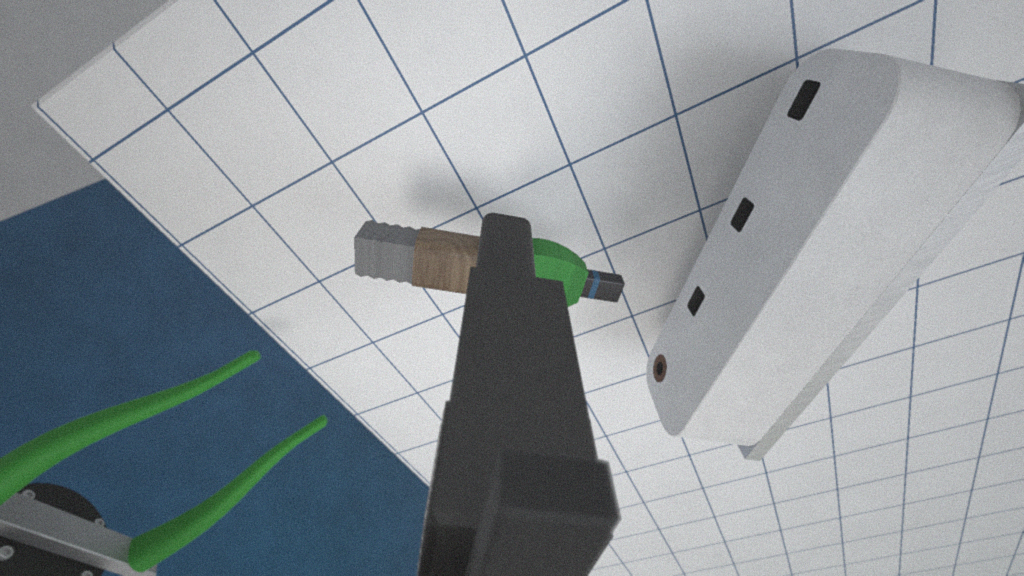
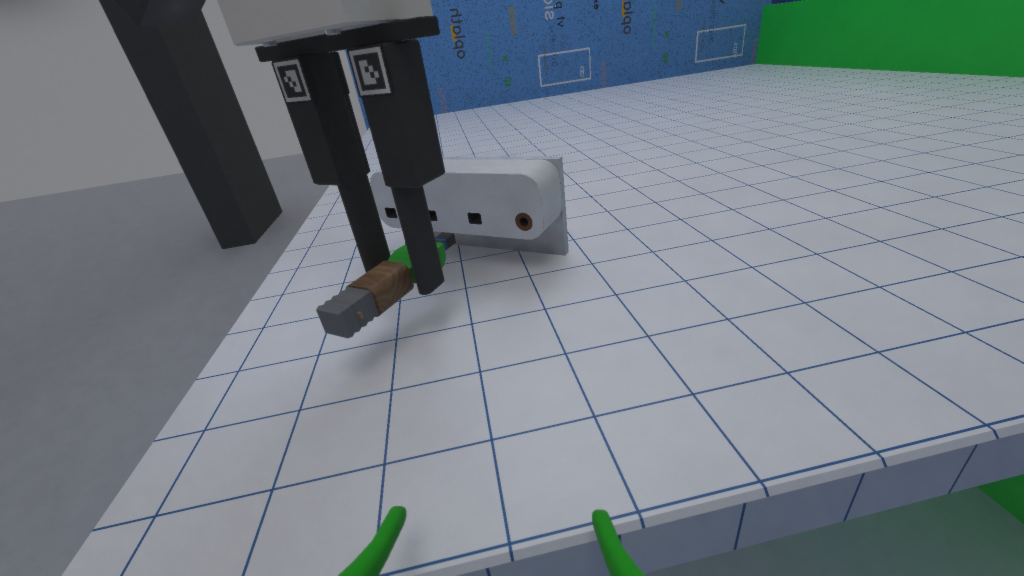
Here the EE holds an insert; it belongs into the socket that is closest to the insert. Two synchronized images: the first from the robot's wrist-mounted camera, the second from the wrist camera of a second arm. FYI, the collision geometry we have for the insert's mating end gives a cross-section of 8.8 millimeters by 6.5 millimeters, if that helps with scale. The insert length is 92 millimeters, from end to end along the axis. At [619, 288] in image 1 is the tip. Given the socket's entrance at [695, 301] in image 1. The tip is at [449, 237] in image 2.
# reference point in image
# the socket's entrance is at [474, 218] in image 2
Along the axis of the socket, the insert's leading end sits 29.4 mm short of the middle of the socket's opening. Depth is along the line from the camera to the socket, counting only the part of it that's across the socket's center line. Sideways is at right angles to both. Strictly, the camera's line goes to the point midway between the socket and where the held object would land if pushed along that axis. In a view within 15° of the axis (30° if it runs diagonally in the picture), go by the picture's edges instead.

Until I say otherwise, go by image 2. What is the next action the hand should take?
It's lined up and straight, so push it straight in.
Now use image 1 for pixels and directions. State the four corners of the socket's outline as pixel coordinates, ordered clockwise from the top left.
[697, 284], [705, 296], [693, 318], [686, 305]
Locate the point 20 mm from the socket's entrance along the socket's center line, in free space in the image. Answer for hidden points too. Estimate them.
[643, 292]
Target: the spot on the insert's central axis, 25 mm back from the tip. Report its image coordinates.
[551, 277]
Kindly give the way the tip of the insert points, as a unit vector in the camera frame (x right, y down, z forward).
[0.98, 0.15, 0.10]
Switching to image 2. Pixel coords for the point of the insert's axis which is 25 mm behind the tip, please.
[423, 256]
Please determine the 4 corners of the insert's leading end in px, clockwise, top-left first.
[442, 232], [454, 233], [456, 242], [444, 241]
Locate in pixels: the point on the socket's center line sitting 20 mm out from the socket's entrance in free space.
[457, 231]
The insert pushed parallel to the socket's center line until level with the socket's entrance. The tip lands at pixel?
[474, 218]
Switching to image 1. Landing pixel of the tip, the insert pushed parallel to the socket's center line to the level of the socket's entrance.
[695, 301]
